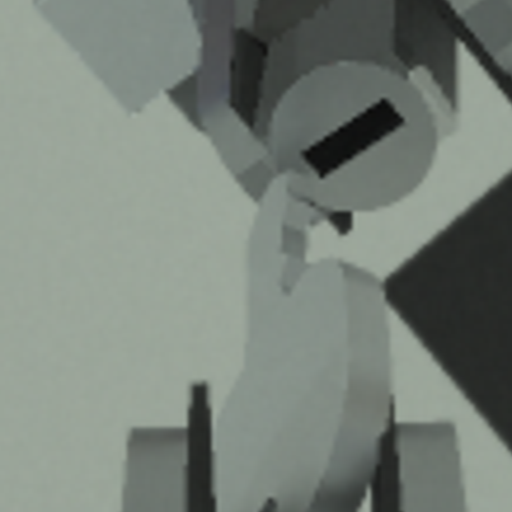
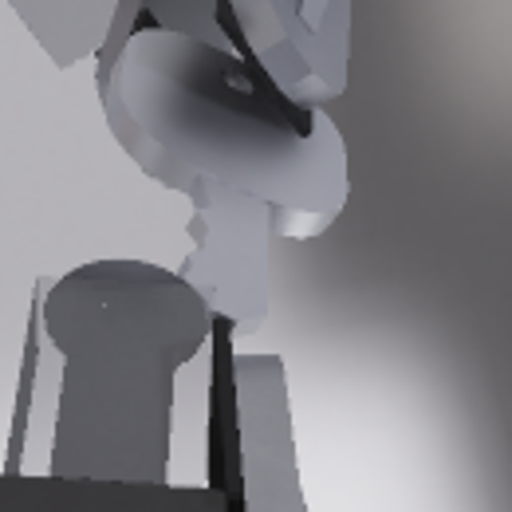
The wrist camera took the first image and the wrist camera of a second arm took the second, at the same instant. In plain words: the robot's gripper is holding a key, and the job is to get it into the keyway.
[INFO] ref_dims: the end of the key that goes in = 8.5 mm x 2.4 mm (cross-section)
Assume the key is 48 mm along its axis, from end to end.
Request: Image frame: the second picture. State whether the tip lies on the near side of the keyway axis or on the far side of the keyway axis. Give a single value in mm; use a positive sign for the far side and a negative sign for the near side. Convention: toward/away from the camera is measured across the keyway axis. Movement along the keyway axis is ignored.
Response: 0
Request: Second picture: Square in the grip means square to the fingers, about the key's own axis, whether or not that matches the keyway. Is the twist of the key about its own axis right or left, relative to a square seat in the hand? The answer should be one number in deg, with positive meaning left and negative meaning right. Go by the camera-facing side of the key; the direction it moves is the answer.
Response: 27
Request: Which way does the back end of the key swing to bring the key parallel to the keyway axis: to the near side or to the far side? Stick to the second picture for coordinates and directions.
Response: near side
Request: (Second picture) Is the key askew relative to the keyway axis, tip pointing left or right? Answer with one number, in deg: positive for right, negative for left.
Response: 0
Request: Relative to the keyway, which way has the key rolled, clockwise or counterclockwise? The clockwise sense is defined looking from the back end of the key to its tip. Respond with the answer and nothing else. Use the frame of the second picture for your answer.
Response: counterclockwise
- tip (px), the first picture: [279, 192]
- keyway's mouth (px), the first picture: [353, 138]
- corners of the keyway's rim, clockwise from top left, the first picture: [300, 153], [385, 96], [406, 122], [321, 179]
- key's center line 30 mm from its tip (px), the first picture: [283, 415]
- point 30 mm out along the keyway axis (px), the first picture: [336, 317]
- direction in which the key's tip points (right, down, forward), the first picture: [-0.01, -0.50, 0.86]
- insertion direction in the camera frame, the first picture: [0.07, -0.41, 0.91]
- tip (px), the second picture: [219, 325]
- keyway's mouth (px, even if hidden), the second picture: [125, 320]
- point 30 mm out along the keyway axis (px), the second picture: [146, 114]
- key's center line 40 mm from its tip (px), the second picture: [229, 103]
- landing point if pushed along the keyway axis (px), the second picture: [219, 328]
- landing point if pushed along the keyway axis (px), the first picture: [280, 190]
